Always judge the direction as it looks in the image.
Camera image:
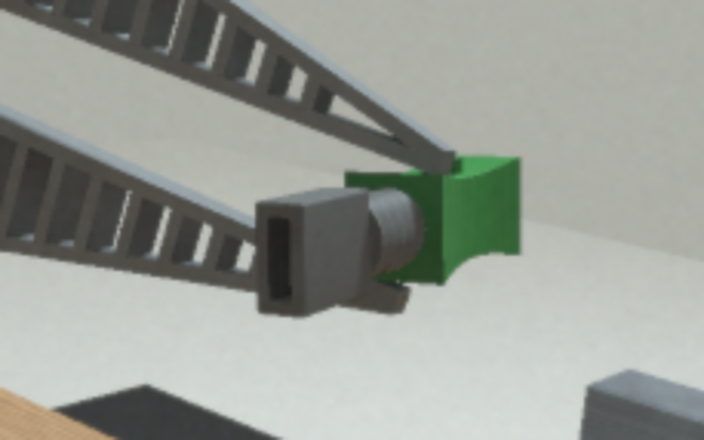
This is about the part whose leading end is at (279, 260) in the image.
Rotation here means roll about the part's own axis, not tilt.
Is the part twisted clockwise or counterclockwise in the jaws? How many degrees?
17.8 degrees counterclockwise
